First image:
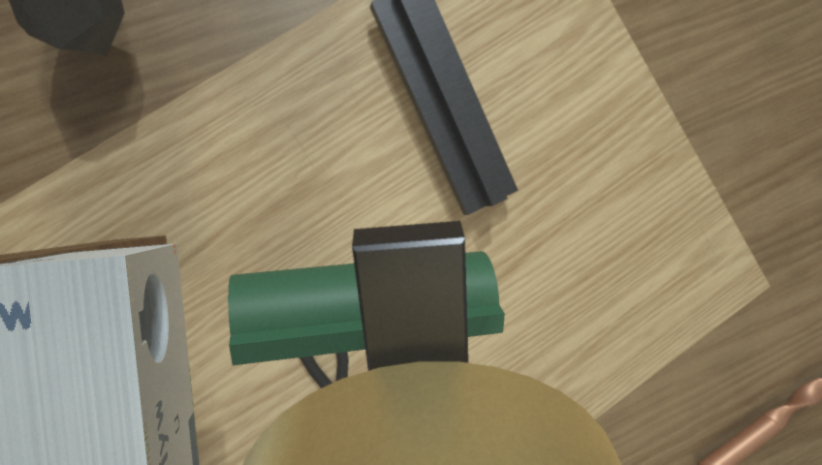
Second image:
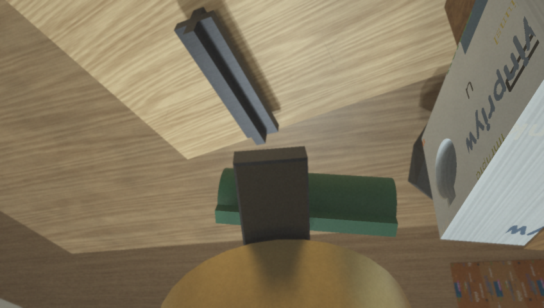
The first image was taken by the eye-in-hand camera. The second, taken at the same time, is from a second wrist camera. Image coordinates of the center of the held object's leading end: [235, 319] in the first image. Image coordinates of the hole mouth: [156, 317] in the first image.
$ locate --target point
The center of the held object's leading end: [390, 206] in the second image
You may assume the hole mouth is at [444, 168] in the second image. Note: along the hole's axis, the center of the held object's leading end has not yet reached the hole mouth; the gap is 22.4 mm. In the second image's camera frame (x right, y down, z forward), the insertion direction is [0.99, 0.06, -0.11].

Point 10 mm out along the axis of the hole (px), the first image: [196, 313]
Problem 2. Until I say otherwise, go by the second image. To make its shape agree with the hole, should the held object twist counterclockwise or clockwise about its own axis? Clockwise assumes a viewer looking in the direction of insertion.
Clockwise
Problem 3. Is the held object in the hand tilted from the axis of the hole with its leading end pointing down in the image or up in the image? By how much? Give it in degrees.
0°
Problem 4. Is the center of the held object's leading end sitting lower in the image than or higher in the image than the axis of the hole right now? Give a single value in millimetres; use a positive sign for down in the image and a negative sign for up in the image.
16
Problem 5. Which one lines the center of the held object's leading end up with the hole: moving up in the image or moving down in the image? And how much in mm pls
16 mm up
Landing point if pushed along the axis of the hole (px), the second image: [453, 211]
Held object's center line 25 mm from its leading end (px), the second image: [322, 202]
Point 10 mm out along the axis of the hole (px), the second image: [418, 167]
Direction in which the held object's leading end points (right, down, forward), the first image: [-0.98, 0.09, -0.17]
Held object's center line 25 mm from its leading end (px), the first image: [339, 307]
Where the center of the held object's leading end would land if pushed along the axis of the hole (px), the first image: [135, 329]
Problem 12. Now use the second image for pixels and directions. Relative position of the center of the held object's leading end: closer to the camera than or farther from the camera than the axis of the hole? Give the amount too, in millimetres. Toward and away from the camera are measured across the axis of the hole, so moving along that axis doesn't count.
11 mm closer
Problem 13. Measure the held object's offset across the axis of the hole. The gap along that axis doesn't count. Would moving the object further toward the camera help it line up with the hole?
No
